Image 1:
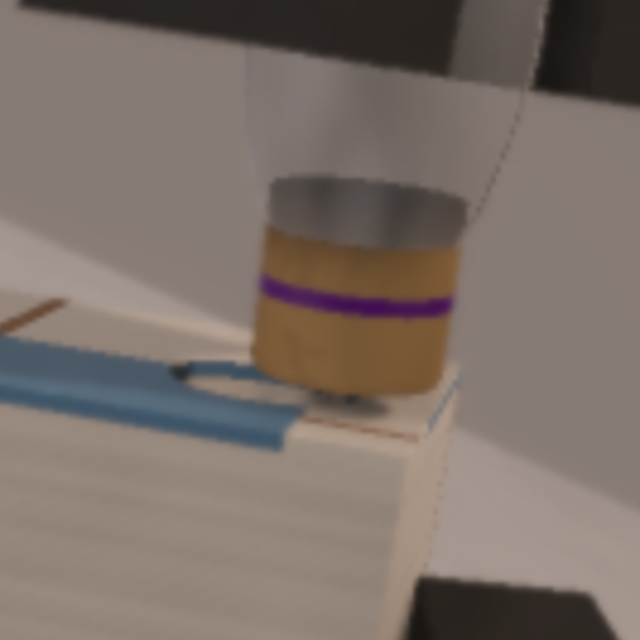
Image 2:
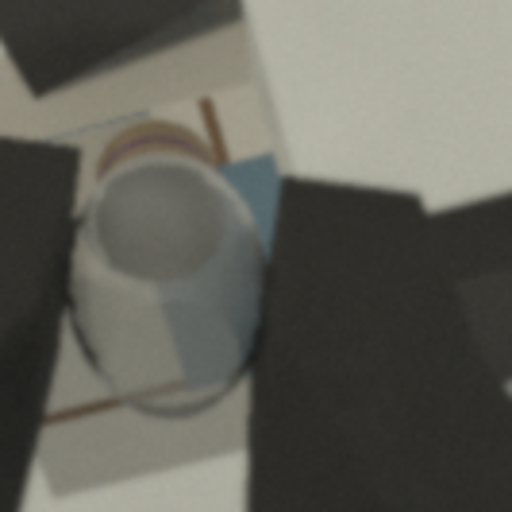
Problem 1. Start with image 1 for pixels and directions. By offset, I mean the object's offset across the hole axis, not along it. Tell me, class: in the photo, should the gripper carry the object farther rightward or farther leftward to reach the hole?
It should carry it farther leftward.
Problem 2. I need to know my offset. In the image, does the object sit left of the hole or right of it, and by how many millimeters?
Right of it, 3.9 mm
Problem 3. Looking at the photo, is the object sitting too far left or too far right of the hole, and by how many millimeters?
Too far right, 3.9 mm
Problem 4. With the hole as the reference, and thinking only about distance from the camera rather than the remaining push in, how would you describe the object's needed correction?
Further from the camera
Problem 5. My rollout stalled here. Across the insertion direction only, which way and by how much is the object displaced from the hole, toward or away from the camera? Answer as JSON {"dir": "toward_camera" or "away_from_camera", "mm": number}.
{"dir": "toward_camera", "mm": 2.7}
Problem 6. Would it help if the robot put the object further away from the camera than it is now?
Yes
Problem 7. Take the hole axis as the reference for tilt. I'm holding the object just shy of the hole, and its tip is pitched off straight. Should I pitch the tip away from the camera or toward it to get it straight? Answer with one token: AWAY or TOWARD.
TOWARD
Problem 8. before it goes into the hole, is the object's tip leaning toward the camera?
no
